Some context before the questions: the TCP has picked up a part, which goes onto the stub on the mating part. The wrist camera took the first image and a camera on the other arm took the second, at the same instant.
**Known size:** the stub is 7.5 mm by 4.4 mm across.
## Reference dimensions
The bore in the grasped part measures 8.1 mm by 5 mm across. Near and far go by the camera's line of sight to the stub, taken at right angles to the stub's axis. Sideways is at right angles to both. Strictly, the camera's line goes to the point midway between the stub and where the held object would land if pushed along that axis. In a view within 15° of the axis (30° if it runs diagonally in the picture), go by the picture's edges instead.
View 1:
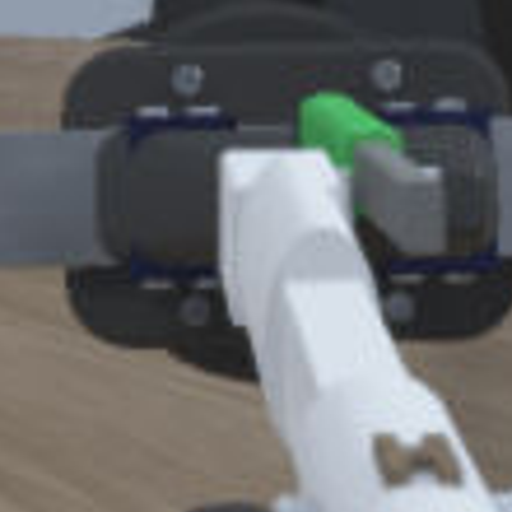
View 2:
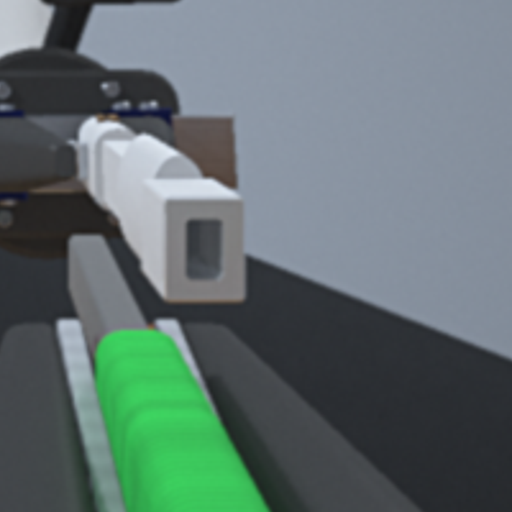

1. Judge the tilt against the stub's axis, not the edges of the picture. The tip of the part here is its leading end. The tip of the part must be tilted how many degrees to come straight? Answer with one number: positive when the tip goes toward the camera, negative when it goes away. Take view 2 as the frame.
-7°
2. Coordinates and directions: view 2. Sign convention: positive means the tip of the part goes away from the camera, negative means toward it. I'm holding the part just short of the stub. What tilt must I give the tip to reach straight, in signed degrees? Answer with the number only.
7
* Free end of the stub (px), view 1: (423, 218)
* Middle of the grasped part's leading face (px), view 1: (273, 214)
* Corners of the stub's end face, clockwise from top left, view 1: (401, 182), (444, 181), (444, 254), (402, 255)
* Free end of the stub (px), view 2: (86, 263)
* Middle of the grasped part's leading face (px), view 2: (204, 249)
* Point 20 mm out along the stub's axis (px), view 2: (63, 207)
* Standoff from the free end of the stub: 1.8 mm
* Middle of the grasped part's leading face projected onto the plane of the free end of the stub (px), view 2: (208, 255)
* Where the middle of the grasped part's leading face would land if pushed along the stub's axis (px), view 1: (271, 211)
